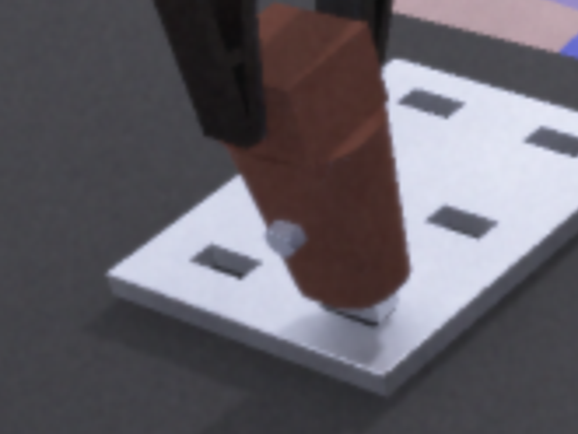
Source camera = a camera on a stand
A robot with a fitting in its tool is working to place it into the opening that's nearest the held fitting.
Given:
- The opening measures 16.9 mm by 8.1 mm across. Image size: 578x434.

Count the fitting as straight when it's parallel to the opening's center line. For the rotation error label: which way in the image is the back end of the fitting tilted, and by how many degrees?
Left, 5°
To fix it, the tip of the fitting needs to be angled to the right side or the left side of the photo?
It needs to be angled to the left side.
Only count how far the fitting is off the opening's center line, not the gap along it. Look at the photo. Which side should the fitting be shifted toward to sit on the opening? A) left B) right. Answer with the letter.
A
